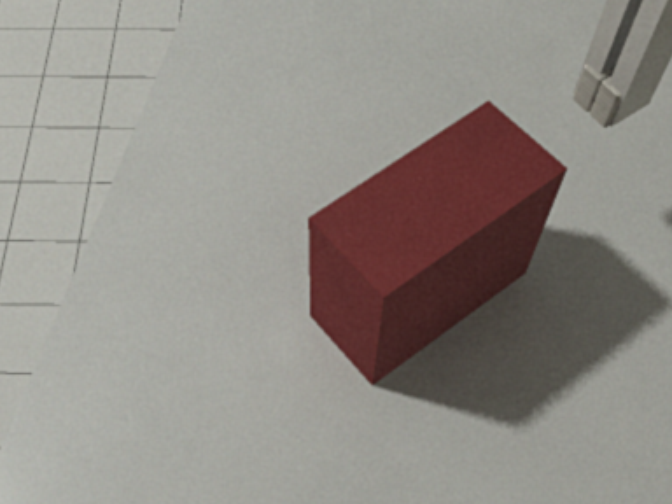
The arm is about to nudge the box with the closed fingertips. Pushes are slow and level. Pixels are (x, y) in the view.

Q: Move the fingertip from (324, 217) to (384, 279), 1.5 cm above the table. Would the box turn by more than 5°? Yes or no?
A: Yes
